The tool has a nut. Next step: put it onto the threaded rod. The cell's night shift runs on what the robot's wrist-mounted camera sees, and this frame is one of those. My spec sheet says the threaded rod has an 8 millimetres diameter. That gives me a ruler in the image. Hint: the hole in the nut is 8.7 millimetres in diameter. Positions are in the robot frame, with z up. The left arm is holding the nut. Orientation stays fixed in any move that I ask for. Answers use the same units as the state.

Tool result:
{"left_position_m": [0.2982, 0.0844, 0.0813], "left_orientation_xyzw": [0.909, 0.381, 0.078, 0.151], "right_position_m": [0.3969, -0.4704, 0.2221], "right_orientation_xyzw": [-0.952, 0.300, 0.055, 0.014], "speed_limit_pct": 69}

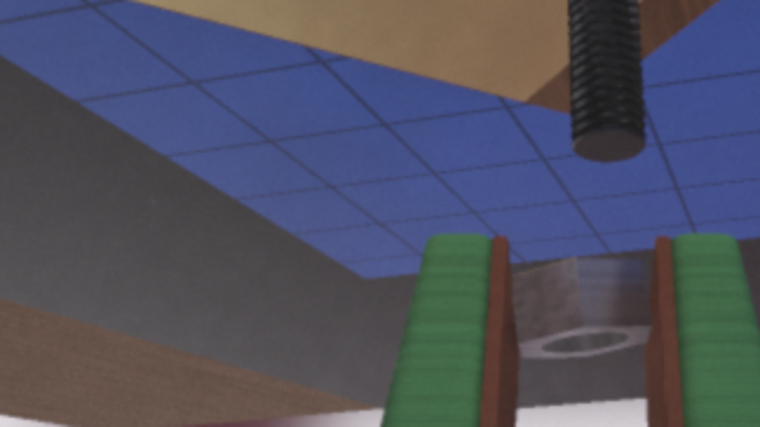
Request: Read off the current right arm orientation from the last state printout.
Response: [-0.952, 0.300, 0.055, 0.014]
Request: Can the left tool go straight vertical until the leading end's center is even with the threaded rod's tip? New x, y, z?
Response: [0.2982, 0.0844, 0.0680]
